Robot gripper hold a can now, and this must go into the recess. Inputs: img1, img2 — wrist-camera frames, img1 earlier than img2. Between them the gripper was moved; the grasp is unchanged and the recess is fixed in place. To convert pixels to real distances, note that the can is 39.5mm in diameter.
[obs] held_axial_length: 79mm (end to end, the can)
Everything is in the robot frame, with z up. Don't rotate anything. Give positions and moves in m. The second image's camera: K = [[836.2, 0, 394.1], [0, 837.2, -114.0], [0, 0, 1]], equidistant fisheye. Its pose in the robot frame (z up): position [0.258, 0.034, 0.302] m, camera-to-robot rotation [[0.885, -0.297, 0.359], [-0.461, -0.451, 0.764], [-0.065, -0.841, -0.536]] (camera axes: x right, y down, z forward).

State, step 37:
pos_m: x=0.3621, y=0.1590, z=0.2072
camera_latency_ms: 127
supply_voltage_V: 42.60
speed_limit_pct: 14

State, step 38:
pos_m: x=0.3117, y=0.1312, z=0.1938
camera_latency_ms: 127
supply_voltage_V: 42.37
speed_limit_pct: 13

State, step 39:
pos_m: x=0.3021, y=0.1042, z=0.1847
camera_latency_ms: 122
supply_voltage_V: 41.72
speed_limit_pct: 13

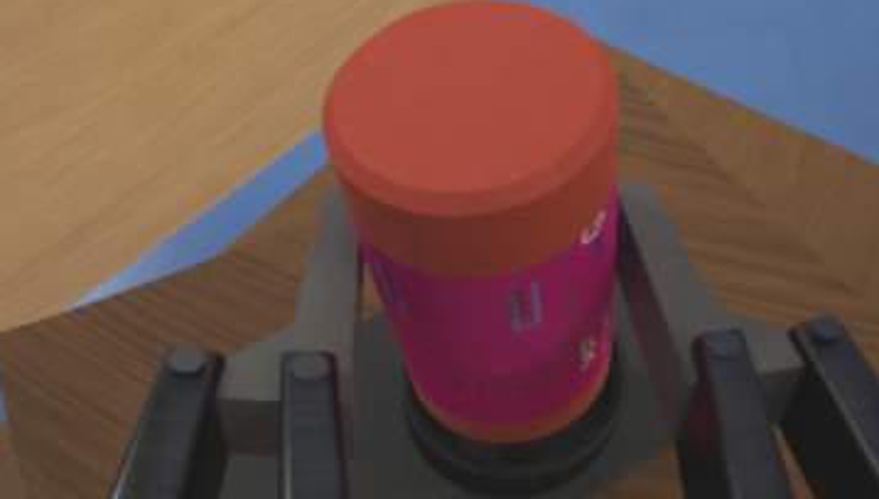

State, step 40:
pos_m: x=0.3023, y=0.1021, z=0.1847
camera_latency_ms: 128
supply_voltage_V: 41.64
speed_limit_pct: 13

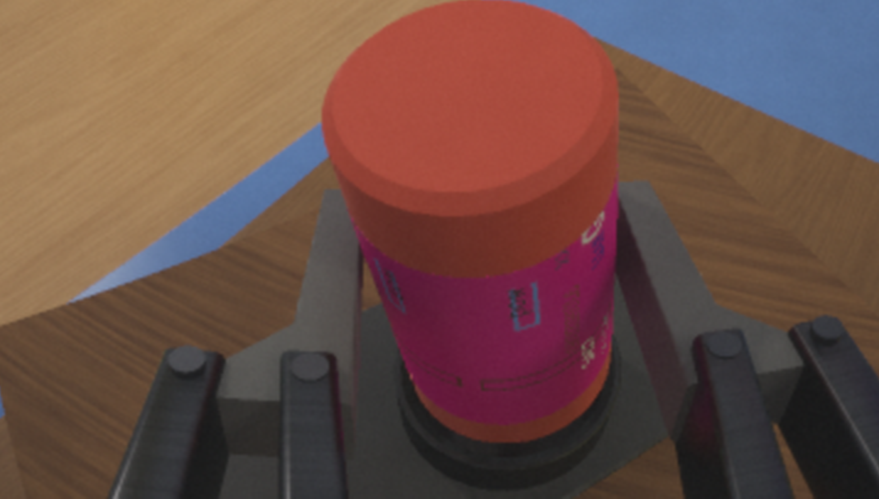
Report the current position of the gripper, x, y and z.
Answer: x=0.3023, y=0.1021, z=0.1847
